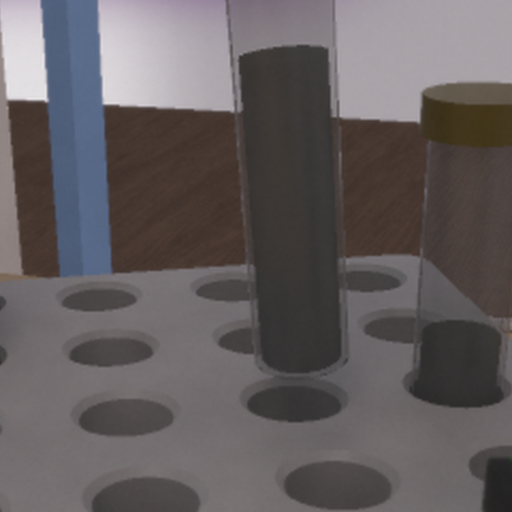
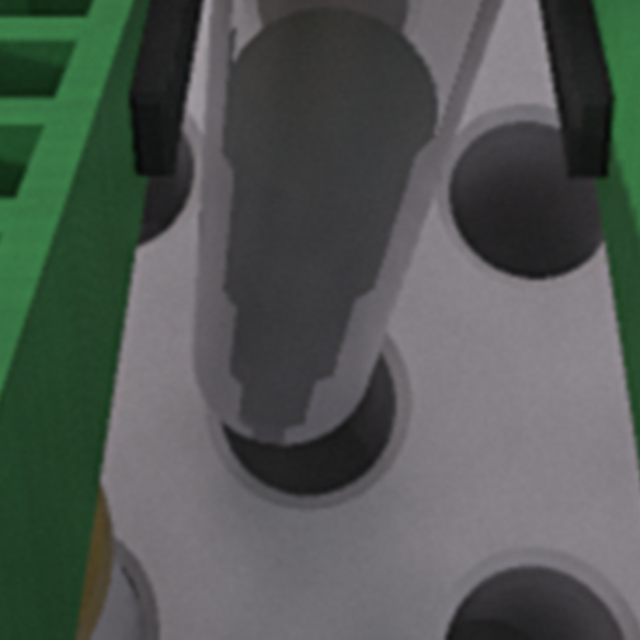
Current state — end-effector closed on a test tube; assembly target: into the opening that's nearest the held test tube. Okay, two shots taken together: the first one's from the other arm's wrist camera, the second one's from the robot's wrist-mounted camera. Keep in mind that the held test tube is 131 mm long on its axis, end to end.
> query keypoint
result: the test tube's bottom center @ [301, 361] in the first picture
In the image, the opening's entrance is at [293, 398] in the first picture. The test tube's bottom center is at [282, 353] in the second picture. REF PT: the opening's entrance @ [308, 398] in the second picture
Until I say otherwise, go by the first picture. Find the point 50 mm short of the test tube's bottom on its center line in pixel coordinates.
[289, 157]

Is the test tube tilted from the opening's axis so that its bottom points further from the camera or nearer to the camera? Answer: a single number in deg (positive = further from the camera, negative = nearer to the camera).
1

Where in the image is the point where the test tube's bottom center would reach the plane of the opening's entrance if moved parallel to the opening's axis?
[300, 405]

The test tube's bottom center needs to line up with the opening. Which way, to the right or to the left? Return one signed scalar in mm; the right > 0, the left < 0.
-1.7

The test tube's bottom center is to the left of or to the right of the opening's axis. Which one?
right

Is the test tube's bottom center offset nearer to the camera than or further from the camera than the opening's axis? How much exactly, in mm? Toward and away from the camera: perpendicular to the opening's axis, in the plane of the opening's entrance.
nearer, 4.2 mm

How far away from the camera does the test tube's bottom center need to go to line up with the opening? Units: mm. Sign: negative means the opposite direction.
4.2

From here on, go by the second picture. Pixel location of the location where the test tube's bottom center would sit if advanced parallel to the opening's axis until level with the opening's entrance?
[282, 376]

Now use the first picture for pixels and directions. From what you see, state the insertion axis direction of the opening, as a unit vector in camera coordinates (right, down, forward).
[0.03, 0.90, 0.44]

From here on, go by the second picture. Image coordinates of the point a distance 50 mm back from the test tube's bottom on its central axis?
[312, 199]

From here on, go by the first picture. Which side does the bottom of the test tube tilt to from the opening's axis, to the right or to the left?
right

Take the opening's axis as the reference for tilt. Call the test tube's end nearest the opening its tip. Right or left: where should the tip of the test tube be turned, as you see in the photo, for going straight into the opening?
left

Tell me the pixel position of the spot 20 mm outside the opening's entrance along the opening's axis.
[295, 323]
